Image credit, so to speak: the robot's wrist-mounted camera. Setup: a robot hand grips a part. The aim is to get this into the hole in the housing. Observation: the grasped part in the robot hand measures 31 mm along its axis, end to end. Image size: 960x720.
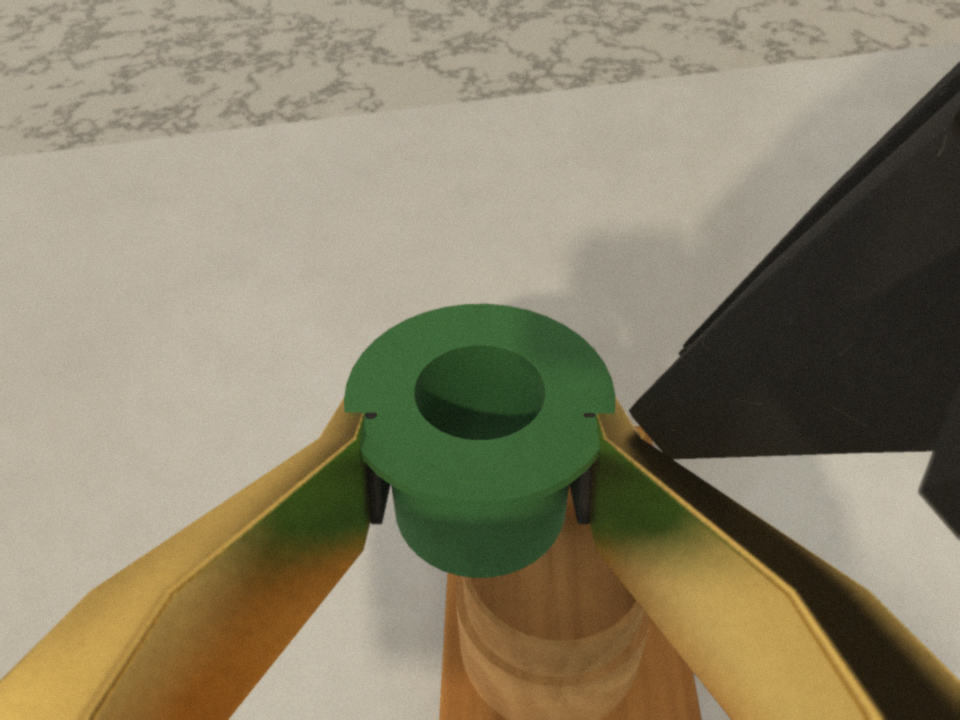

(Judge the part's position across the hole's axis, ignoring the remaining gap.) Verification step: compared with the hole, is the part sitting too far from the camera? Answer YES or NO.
NO
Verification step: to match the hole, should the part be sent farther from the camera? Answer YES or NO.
YES
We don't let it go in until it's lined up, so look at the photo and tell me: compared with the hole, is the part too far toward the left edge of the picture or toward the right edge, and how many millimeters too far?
Toward the left edge, 16 mm
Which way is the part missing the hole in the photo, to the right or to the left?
It's missing it to the left.
